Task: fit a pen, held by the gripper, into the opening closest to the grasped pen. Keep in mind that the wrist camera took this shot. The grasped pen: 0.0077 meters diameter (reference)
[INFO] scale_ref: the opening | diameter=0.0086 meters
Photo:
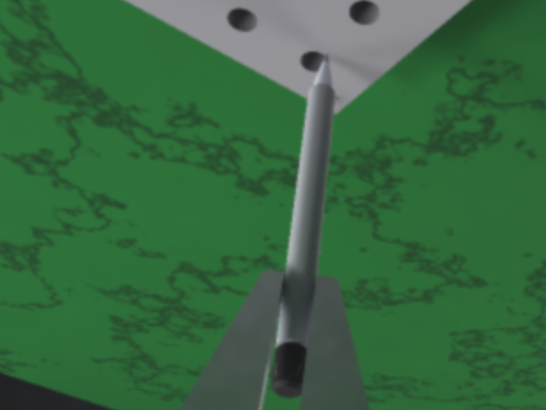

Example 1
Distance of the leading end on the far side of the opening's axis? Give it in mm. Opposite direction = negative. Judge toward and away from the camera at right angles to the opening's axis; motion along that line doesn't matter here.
-3.7
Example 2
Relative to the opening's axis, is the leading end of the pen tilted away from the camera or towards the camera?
away
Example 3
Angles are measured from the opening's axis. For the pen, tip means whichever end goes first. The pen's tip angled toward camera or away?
away
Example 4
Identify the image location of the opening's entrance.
x=314, y=61
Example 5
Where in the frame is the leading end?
x=326, y=55
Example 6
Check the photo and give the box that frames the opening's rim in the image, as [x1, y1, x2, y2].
[300, 51, 328, 72]
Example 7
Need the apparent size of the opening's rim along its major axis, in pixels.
29 px
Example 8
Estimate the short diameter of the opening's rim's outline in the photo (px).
20 px
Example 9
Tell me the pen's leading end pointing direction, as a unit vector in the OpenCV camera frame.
[0.06, -0.86, 0.50]
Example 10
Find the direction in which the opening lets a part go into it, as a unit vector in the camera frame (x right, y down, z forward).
[0.07, -0.94, 0.34]
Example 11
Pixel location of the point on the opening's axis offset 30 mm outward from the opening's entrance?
x=305, y=145
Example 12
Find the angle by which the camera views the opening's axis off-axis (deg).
48.3 degrees
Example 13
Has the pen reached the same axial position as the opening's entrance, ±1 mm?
yes
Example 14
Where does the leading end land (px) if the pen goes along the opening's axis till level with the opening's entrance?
x=326, y=54
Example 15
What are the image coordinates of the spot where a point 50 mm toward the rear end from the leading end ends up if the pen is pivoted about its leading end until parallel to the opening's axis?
x=312, y=200
